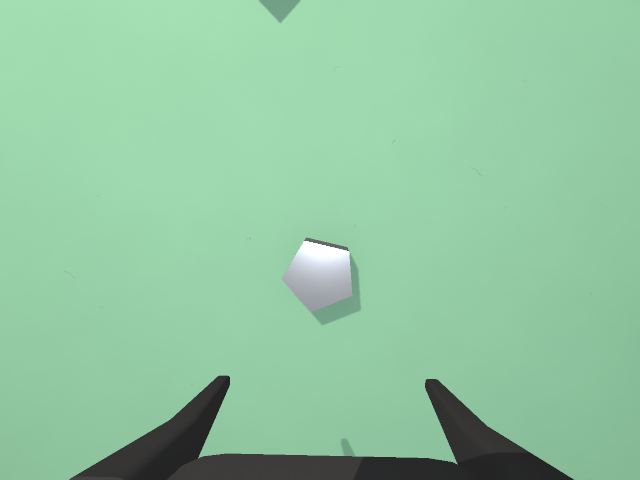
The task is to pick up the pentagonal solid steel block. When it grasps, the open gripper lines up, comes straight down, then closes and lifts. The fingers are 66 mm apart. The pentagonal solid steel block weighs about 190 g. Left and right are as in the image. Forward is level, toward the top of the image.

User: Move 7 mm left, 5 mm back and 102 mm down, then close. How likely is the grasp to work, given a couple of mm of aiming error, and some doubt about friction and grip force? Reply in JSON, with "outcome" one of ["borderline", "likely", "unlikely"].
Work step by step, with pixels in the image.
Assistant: Open fingertips: (268, 298) and (366, 299)
Their height above the table: 8 mm
Way in: clear.
The fingers overlap it by 9 mm from their tips.
They meet a corner or a slope.
That's too steep for friction to hold.
Answer: {"outcome": "unlikely"}

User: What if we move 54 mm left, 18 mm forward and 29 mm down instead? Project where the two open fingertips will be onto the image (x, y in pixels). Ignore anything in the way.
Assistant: (126, 299) and (278, 301)

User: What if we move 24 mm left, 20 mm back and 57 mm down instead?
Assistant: (220, 351) and (343, 353)

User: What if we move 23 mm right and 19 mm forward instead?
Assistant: (298, 329) and (500, 331)

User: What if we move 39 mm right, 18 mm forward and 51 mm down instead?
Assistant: (339, 287) and (474, 288)

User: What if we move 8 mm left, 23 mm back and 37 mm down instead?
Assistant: (240, 380) and (380, 382)

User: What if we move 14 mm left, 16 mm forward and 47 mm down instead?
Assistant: (230, 292) and (365, 293)

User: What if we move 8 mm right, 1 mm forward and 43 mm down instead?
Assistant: (275, 327) and (413, 329)

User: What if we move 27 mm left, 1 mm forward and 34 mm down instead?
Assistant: (193, 333) and (339, 335)
